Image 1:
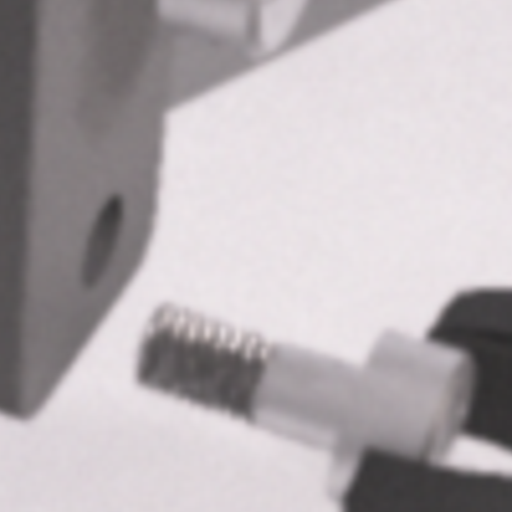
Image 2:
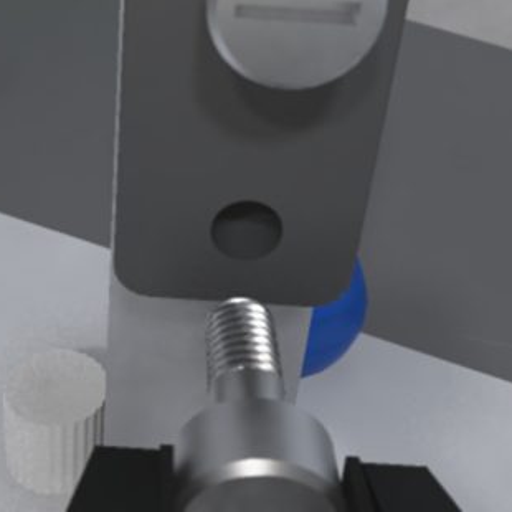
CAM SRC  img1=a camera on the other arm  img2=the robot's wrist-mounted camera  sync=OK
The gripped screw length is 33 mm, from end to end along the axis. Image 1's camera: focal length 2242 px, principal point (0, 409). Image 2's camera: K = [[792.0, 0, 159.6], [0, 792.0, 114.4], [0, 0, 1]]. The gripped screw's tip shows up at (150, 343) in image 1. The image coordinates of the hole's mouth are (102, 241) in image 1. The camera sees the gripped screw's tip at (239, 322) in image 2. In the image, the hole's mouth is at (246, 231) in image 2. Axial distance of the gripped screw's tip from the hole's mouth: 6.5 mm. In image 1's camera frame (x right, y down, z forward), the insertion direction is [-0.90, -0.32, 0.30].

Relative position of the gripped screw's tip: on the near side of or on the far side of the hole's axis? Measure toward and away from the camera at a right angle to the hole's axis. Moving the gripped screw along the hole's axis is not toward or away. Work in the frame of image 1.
Far side

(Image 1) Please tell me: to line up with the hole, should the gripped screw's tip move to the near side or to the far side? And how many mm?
Near side, 7.4 mm

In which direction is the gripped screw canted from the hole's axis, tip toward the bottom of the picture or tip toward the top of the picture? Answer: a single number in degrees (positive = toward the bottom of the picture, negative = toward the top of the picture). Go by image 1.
0

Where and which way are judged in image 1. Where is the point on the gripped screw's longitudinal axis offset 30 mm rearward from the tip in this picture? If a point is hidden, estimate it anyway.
(417, 434)

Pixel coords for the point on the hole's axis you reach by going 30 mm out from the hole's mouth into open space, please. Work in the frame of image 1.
(374, 330)

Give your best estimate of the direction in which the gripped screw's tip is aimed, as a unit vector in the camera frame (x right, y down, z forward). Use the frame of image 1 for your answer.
[-0.90, -0.32, 0.30]

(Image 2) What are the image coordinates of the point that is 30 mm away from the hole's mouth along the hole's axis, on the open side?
(266, 384)

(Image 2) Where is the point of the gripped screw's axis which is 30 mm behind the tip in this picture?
(256, 506)

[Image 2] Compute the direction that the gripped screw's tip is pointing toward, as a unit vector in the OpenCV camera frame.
[0.03, -0.43, 0.90]

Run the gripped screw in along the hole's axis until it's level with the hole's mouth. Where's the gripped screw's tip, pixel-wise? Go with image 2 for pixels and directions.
(237, 293)

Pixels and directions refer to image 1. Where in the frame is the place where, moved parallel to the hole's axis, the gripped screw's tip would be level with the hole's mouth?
(95, 325)

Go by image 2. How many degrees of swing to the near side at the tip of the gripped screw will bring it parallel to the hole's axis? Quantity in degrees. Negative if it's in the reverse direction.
0

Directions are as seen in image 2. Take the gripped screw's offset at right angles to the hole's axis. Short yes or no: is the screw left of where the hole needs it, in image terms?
Yes

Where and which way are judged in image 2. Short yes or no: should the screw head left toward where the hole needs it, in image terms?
No

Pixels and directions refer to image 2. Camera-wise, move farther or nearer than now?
Nearer

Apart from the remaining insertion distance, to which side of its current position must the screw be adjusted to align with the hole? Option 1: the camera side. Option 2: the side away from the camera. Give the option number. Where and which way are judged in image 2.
1
